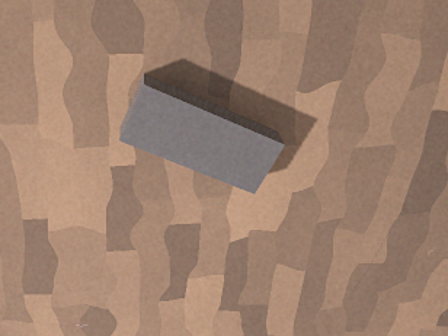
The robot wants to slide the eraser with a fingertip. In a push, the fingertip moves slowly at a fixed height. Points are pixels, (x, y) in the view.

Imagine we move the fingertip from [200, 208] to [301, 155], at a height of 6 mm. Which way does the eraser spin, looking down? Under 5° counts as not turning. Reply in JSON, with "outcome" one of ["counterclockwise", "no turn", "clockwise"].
{"outcome": "counterclockwise"}
